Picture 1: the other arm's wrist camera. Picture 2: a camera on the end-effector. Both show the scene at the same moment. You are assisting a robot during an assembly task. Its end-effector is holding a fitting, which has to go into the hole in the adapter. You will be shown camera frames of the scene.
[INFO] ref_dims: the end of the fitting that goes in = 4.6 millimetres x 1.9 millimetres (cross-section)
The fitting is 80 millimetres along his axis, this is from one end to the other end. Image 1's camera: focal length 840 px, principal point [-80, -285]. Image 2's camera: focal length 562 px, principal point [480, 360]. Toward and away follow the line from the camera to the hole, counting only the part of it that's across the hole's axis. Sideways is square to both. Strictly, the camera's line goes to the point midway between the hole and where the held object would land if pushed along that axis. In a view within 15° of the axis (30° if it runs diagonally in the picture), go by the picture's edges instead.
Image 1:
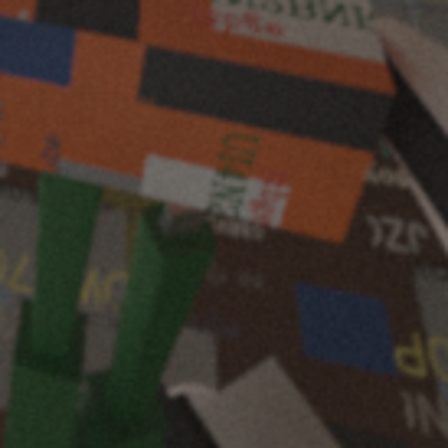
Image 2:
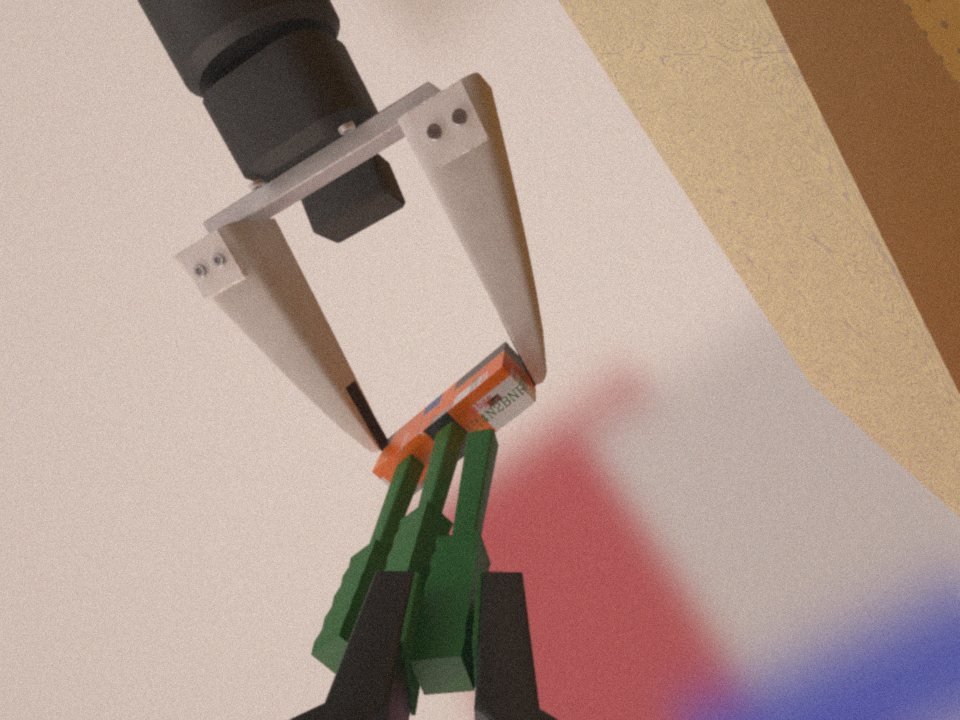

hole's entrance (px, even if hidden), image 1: [242, 164]
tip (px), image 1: [185, 204]
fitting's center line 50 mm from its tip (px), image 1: [126, 401]
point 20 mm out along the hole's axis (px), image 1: [215, 268]
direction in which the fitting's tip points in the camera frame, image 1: [0.04, -0.88, -0.47]
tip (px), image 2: [484, 431]
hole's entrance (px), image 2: [494, 400]
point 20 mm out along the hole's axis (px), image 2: [489, 431]
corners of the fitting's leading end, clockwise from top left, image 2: [476, 430], [491, 427], [492, 432], [478, 435]
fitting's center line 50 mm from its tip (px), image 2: [463, 551]
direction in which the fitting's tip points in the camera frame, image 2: [0.10, -0.41, 0.91]
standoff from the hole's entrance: 11.9 mm
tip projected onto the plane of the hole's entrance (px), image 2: [487, 413]
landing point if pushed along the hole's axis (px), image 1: [200, 140]
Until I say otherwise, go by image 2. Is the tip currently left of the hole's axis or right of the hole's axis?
left
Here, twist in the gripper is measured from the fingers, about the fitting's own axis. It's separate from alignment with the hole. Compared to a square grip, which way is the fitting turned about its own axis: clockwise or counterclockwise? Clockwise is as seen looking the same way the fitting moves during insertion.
counterclockwise
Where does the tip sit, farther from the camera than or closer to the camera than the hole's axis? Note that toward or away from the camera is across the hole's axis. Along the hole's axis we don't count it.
farther
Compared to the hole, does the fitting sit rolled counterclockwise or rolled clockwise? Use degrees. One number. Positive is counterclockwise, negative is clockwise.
-28
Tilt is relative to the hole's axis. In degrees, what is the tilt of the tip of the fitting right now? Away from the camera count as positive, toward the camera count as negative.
-3°
